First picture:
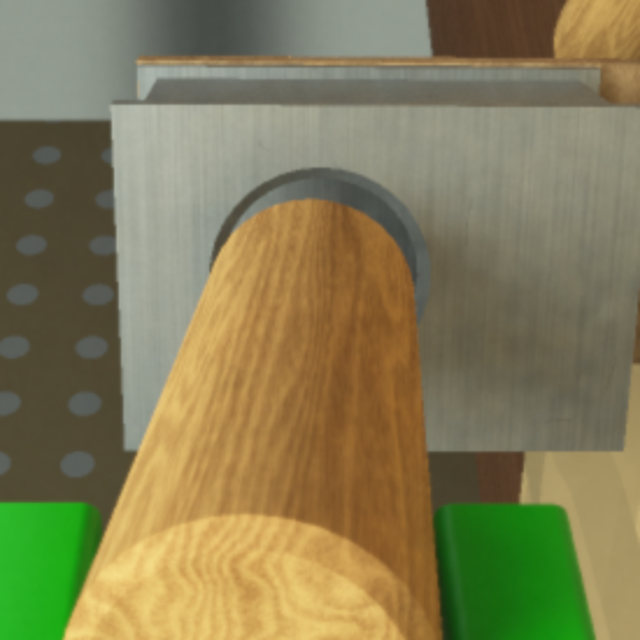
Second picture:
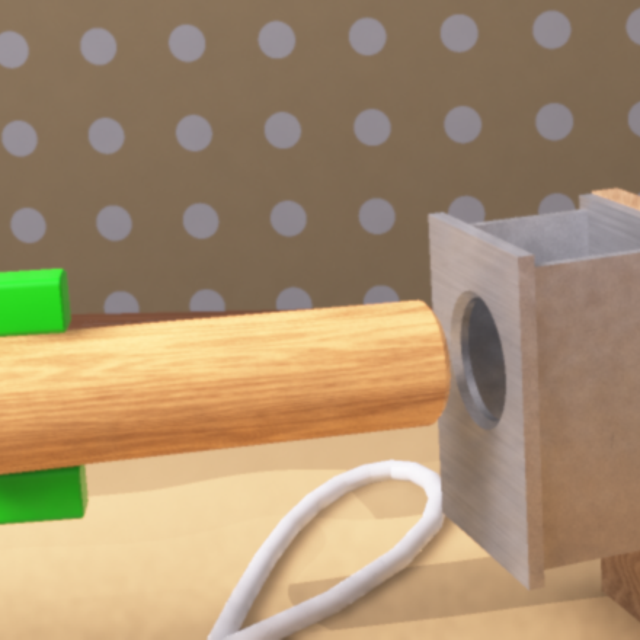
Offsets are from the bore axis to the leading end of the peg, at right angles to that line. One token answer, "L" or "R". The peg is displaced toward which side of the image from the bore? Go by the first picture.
L
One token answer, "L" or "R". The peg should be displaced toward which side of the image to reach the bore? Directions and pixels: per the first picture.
R
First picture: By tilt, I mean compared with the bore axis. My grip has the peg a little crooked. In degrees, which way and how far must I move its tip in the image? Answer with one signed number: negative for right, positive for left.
3°
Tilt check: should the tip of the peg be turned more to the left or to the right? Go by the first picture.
left
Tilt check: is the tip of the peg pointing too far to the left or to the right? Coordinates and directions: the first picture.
right
